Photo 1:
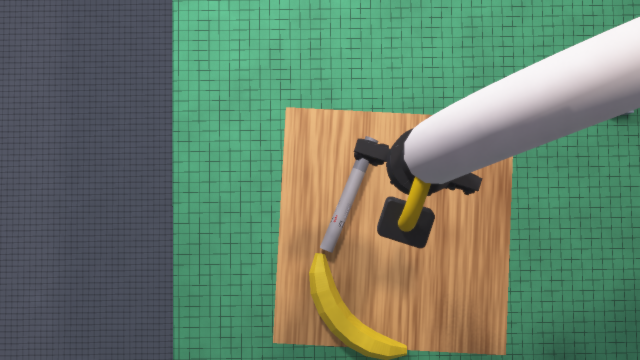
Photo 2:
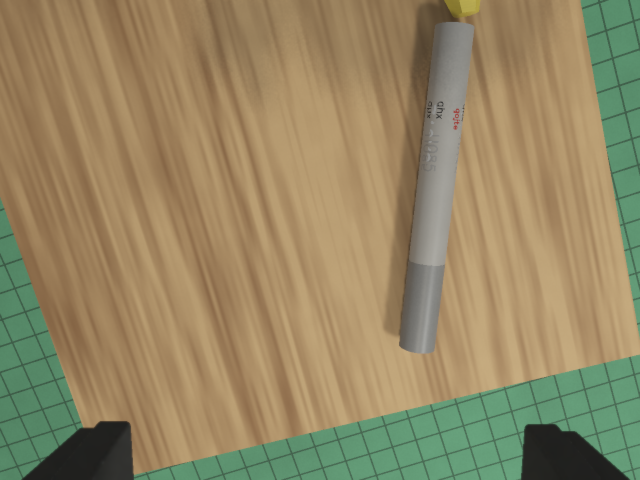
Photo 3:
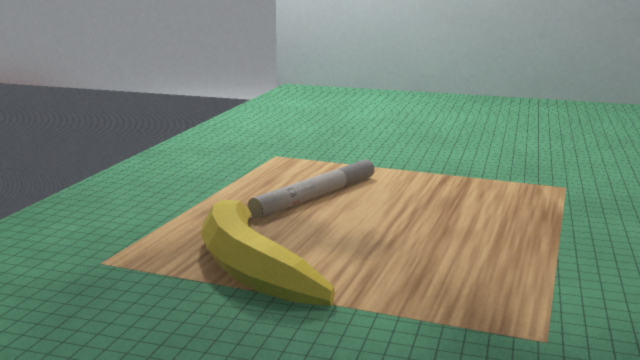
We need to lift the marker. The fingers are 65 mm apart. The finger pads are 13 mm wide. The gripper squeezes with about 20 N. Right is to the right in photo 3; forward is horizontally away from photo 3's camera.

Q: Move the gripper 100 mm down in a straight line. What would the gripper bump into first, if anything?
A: Nothing
